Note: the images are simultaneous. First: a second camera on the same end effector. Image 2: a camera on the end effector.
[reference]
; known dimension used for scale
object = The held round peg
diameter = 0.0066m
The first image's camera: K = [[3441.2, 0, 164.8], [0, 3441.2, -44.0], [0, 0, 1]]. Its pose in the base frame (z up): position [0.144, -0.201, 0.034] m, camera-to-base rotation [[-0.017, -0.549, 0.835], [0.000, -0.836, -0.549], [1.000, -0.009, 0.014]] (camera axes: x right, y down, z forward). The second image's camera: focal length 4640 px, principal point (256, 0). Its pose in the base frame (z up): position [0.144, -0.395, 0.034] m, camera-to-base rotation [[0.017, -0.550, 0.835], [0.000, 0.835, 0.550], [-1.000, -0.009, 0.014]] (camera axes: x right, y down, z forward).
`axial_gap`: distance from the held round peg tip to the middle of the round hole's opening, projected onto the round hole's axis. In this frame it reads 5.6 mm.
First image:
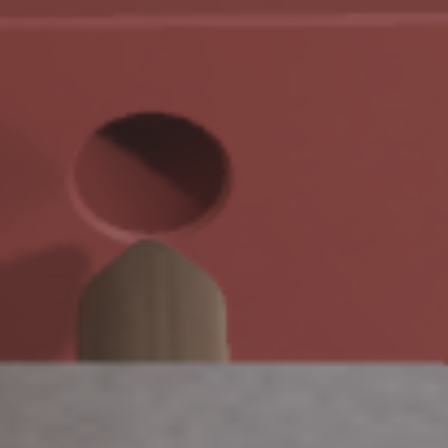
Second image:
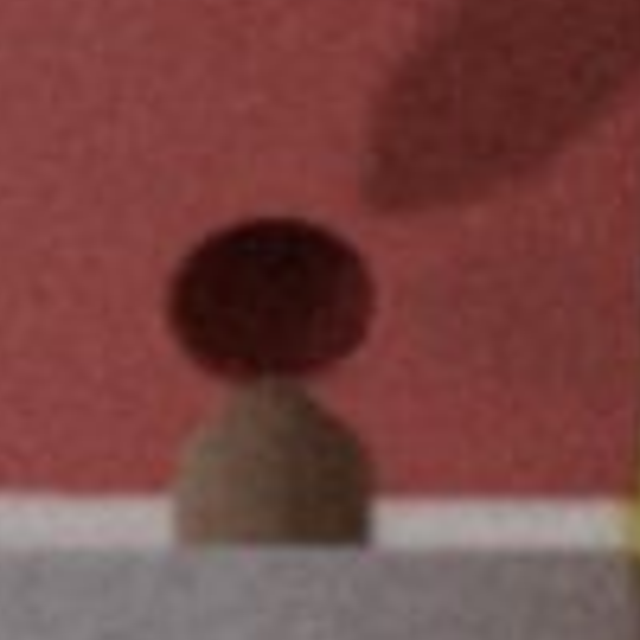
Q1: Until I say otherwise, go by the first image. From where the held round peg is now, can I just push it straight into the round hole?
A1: Yes. It's lined up and straight, so guide it straight in.
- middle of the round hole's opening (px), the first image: (149, 178)
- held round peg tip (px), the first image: (150, 256)
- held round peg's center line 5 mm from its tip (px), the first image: (151, 327)
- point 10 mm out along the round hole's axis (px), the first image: (152, 315)
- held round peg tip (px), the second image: (276, 402)
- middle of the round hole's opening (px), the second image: (276, 306)
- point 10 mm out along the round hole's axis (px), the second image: (272, 489)
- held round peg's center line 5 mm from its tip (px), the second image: (274, 498)
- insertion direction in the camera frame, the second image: [0.02, -0.55, 0.84]
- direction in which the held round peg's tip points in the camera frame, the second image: [0.02, -0.55, 0.83]
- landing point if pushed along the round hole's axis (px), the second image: (278, 302)
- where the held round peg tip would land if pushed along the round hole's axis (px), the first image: (148, 181)
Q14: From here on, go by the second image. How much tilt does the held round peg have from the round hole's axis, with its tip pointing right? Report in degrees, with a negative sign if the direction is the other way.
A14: 0
